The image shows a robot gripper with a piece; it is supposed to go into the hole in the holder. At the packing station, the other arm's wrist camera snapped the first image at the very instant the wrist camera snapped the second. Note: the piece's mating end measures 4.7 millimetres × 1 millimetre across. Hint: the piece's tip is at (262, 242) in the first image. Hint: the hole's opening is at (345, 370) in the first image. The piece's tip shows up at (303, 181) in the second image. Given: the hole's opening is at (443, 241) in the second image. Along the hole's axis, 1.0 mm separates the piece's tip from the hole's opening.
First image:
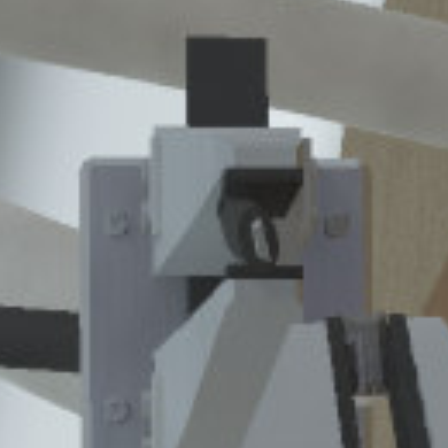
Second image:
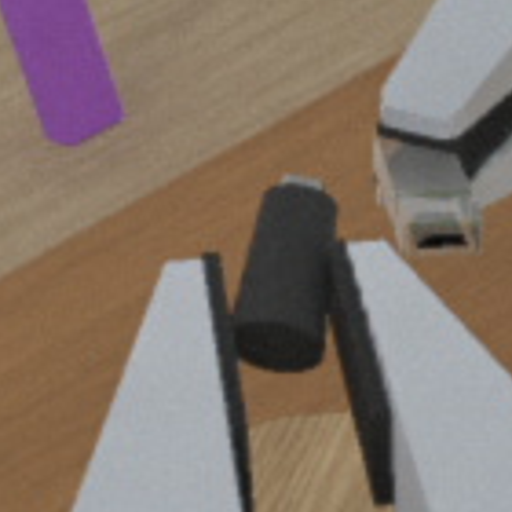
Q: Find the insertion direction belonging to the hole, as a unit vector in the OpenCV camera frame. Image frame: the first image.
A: [0.05, 0.01, -1.00]

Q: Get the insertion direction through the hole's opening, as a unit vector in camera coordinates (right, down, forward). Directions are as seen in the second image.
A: [-0.02, -0.56, 0.83]

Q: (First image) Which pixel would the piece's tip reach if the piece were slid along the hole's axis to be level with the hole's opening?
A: (262, 240)

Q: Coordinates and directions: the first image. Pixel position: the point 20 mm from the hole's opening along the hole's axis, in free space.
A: (328, 382)

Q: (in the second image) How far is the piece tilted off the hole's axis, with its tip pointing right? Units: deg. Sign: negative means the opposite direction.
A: 10

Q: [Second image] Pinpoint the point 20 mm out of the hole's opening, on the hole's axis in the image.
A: (478, 339)

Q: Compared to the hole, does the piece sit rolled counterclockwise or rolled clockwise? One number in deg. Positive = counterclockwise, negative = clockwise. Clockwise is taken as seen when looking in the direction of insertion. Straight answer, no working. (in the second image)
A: -9

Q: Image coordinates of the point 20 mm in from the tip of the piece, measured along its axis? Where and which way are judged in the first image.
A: (249, 233)

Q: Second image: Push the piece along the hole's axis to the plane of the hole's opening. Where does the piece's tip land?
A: (302, 177)

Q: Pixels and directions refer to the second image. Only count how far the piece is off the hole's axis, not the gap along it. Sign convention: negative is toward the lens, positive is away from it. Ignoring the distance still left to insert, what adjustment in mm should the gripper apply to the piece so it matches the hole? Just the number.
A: 12.3

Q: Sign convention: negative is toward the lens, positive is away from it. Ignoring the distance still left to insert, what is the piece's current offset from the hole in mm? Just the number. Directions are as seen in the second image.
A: -12.3

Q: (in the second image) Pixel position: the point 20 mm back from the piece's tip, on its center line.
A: (287, 276)

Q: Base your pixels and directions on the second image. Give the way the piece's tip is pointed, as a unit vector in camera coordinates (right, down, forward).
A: [0.17, -0.55, 0.81]

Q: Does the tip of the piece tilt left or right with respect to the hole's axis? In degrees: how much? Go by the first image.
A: 1° right

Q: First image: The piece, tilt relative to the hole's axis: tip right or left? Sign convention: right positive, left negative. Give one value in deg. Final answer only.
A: 1

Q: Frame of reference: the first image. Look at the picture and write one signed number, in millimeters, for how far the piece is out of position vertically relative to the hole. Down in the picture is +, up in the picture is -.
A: -14.4 mm

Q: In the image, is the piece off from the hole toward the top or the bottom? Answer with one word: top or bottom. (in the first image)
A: top

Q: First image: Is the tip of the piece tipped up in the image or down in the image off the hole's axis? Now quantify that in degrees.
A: 11° down

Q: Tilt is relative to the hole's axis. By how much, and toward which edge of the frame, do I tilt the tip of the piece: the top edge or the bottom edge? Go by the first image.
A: 11° toward the top edge
